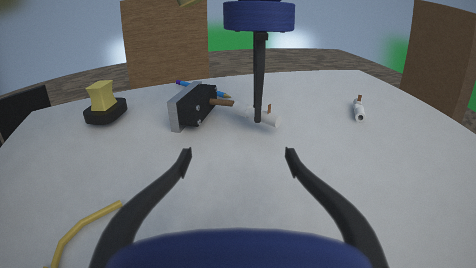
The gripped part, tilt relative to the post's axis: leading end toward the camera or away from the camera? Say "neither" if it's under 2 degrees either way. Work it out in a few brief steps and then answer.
If it were straight, the gripped part would be seen about 77° from end-on
It's seen about 53° from end-on
Its tail end leans 77 - 53 = 24° toward the camera, so its leading end points away from the camera
So: Away
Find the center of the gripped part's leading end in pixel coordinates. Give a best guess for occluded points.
(235, 107)
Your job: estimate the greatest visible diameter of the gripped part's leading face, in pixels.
12
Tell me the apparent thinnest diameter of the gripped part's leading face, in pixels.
7
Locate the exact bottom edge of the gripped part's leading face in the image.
(234, 113)
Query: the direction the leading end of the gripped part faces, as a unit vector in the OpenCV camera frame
[-0.77, -0.32, 0.56]
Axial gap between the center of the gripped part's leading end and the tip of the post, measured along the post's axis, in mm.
3.3 mm
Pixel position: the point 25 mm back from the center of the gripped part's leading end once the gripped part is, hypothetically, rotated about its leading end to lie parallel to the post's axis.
(256, 109)
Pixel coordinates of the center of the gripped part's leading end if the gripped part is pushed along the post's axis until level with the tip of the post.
(233, 107)
